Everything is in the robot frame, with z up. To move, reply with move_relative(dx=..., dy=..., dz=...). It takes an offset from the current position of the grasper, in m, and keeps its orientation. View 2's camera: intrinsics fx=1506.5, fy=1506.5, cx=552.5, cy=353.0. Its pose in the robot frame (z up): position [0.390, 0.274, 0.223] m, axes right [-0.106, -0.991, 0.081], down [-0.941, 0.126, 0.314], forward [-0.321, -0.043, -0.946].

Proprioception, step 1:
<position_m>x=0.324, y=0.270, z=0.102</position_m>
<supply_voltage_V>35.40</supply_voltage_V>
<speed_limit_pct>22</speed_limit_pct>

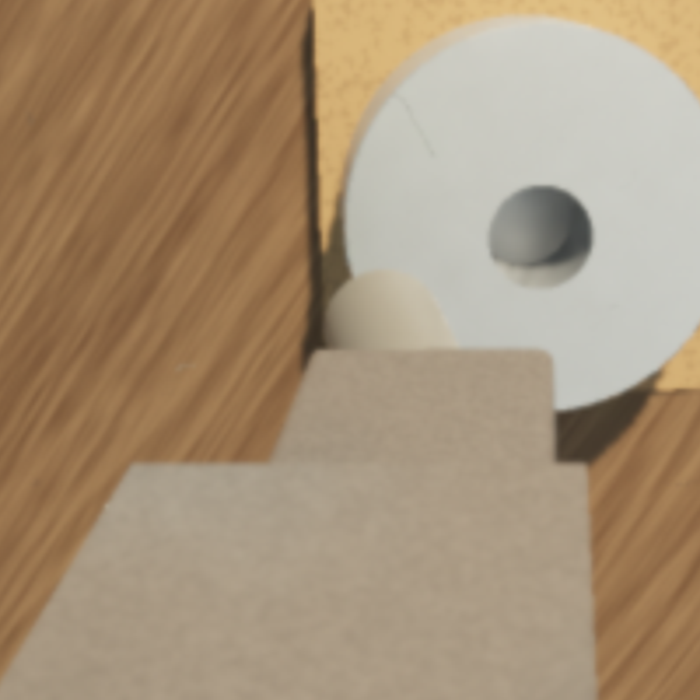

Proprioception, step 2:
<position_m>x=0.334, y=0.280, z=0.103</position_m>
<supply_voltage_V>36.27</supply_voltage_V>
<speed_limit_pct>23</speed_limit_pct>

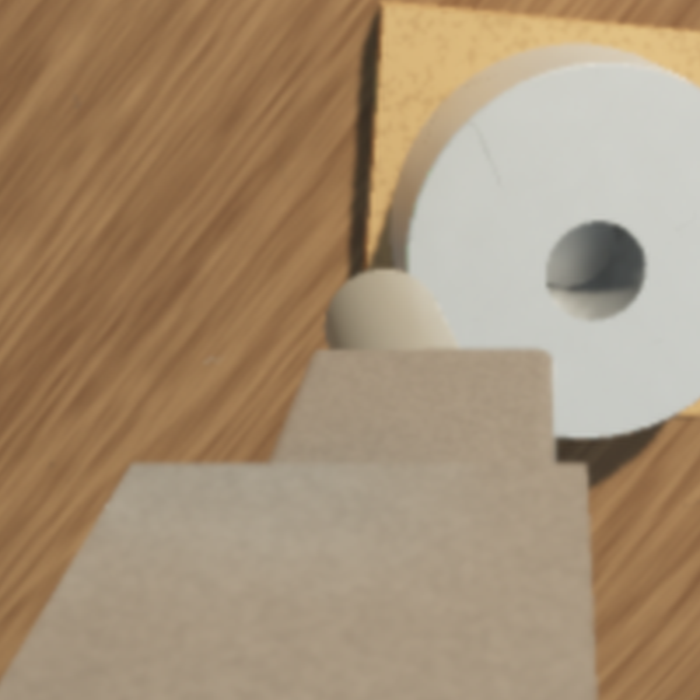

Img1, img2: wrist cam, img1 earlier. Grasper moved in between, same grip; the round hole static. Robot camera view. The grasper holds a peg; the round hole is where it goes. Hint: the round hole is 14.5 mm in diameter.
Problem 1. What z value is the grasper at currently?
0.103 m
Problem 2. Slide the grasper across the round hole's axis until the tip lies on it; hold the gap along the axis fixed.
move_relative(dx=-0.005, dy=-0.031, dz=-0.004)
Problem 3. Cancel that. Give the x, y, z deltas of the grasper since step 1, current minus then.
x=0.010, y=0.010, z=0.001
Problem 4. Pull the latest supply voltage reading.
36.27 V
